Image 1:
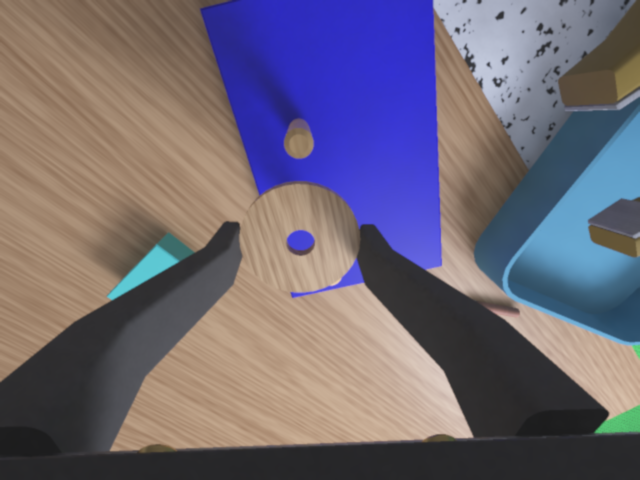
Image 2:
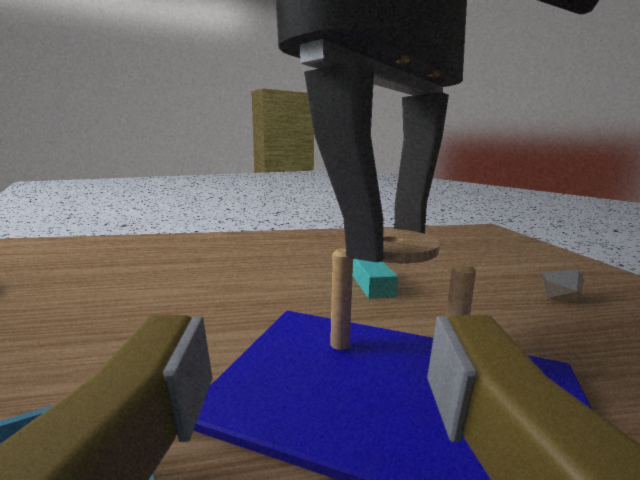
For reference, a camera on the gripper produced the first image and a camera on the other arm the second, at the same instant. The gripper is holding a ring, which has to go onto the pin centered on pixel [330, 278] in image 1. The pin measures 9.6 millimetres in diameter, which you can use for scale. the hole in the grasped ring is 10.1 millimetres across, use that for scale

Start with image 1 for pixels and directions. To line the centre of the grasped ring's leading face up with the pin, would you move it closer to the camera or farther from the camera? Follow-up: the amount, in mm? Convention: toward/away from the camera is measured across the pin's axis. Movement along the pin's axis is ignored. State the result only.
19.5 mm farther
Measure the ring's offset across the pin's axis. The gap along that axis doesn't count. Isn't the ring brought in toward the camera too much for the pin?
Yes
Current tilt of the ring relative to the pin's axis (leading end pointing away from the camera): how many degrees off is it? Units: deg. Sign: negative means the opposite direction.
0.0
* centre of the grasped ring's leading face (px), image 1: (300, 237)
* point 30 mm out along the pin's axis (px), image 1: (339, 332)
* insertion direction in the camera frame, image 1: [-0.06, -0.43, 0.90]
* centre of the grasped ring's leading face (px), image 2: (390, 248)
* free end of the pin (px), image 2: (343, 250)
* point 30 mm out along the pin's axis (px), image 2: (345, 184)
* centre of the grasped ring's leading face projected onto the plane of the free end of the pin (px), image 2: (390, 251)
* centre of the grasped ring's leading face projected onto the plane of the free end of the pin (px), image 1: (300, 236)
